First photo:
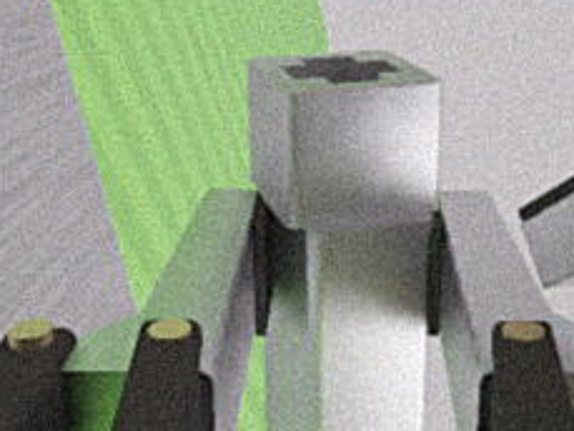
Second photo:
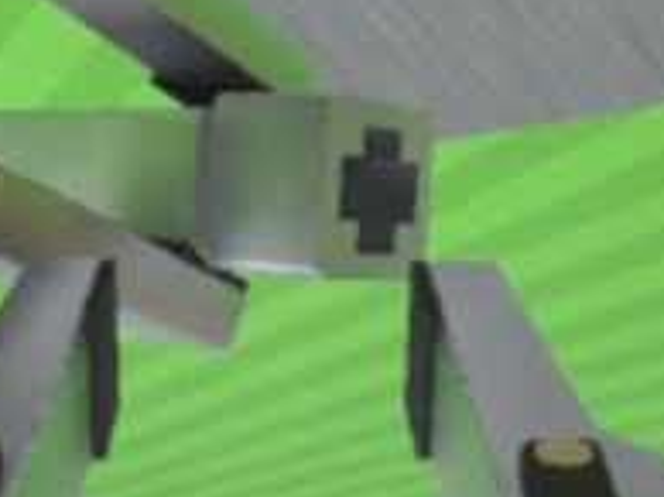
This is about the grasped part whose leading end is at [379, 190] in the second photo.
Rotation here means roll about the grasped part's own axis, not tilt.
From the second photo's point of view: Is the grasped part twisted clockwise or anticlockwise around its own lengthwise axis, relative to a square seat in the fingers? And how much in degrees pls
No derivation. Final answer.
Anticlockwise, 20 deg
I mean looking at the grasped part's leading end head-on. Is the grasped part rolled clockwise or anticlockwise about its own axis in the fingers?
Anticlockwise
